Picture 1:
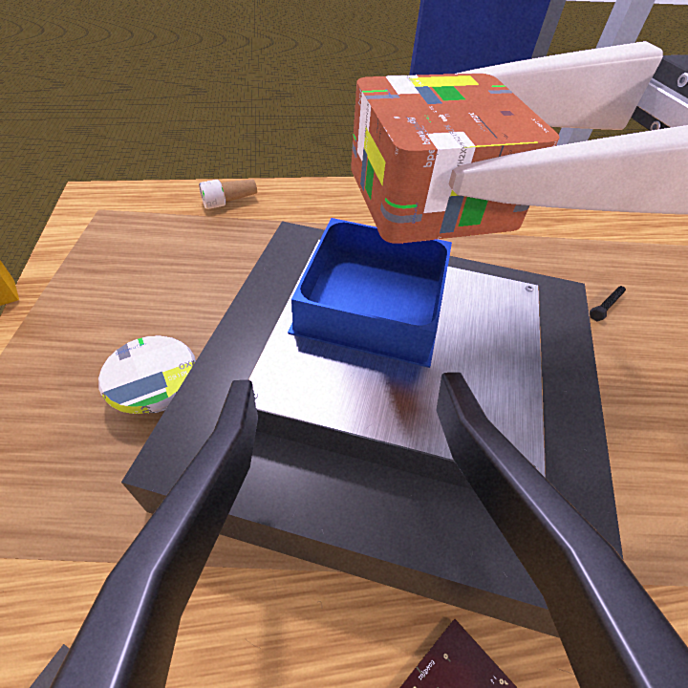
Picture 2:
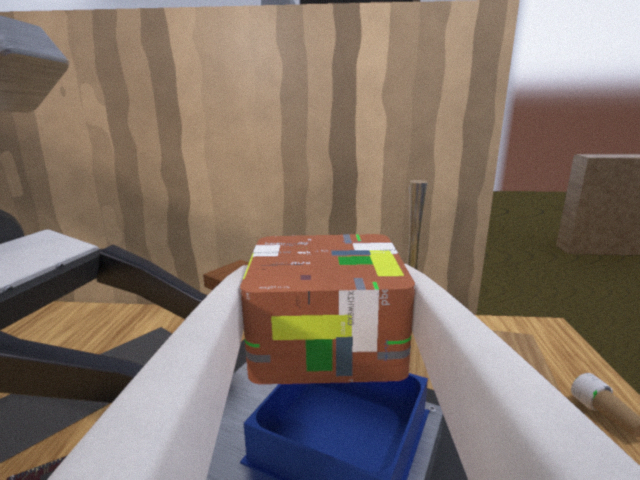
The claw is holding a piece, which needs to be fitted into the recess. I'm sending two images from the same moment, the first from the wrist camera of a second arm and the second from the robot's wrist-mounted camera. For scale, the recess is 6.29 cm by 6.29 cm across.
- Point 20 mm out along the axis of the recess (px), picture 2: [343, 363]
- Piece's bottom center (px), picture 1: [431, 194]
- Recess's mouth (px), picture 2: [342, 399]
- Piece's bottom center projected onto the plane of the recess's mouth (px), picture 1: [412, 276]
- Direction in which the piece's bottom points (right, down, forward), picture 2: [0.01, 0.95, 0.32]
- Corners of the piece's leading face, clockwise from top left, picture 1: [348, 164], [467, 155], [526, 230], [384, 245]
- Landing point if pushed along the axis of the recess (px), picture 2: [326, 423]
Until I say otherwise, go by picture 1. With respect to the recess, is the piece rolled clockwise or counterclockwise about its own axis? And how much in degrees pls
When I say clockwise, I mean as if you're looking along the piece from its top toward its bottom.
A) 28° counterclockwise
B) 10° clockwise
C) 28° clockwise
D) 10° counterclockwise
A
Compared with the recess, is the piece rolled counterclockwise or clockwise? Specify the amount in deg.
Counterclockwise, 28°
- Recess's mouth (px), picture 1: [377, 268]
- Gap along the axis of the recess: 43 mm
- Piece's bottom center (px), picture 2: [326, 337]
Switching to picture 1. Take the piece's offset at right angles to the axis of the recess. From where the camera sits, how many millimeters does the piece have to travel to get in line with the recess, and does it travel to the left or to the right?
17 mm, to the left
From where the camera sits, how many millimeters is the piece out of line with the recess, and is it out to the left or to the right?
17 mm, to the right
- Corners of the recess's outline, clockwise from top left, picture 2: [313, 347], [424, 379], [386, 478], [247, 421]
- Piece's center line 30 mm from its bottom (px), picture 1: [448, 118]
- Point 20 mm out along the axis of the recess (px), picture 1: [382, 234]
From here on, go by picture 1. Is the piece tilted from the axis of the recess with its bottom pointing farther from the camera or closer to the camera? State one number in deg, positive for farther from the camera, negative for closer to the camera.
1
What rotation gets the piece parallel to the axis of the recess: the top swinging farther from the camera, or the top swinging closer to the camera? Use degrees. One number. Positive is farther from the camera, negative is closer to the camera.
1
